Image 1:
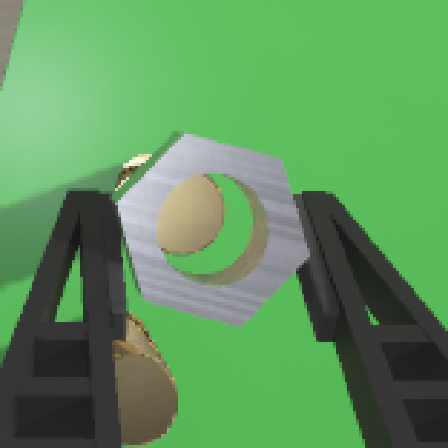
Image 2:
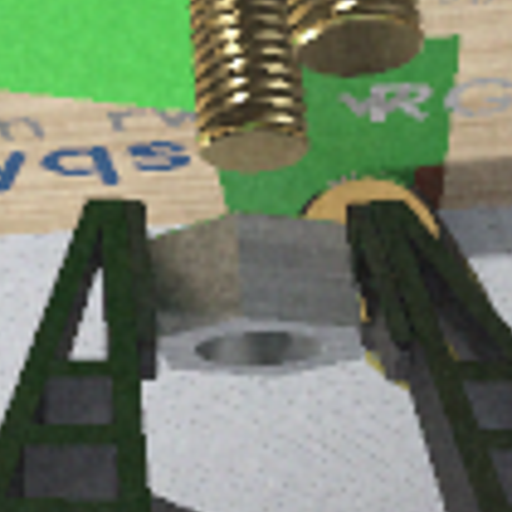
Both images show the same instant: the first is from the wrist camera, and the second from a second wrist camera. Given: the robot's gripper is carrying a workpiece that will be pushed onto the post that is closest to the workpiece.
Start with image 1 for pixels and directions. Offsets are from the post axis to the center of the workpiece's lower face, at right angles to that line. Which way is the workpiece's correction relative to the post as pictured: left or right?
Left
